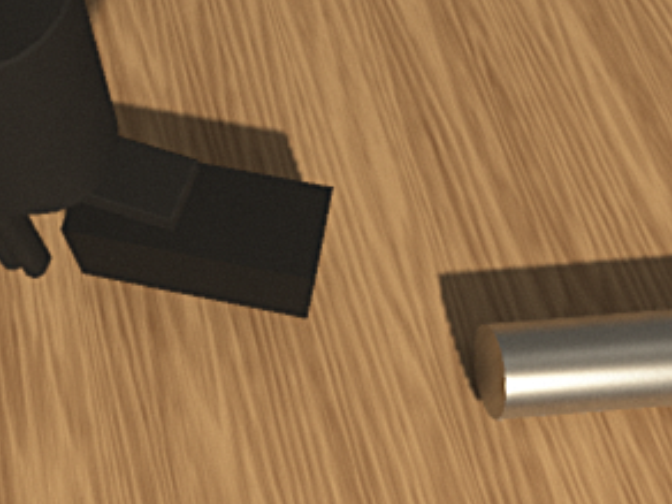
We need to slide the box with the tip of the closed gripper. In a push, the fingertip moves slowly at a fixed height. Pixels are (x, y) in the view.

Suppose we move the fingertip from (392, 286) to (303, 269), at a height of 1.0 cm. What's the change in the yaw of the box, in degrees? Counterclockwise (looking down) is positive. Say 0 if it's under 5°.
0
